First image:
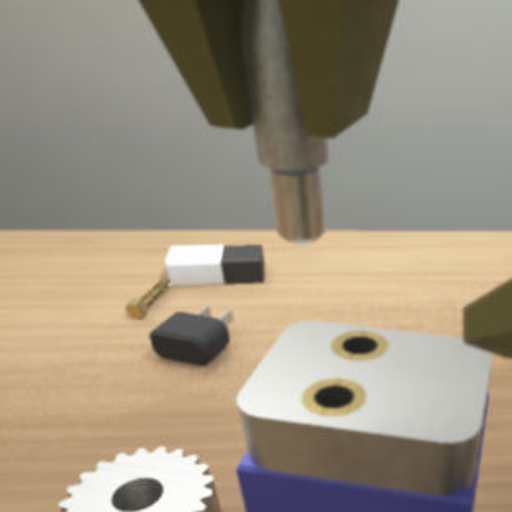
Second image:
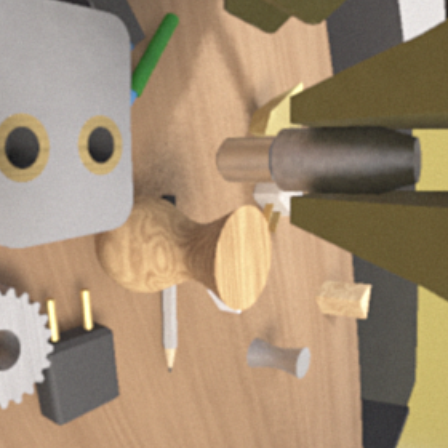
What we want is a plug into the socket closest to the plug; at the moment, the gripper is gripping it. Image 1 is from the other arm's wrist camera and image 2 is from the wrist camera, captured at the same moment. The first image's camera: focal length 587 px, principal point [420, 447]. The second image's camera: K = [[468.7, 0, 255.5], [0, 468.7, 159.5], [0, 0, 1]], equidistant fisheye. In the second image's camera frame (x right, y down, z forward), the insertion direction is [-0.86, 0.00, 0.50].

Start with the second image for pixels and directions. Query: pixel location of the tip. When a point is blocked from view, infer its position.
[224, 159]

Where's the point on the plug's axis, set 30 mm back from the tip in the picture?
[366, 160]

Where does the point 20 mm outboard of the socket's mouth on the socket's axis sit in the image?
[158, 143]

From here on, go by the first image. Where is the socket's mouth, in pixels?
[334, 396]

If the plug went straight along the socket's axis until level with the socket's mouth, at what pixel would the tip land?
[317, 396]

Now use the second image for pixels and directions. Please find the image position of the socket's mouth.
[101, 145]

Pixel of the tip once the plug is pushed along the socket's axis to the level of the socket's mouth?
[103, 159]

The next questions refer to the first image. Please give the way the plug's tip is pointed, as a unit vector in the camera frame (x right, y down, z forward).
[-0.03, 0.75, 0.66]

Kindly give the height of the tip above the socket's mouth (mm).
37 mm

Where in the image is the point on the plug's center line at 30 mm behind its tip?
[282, 51]

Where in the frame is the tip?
[302, 237]
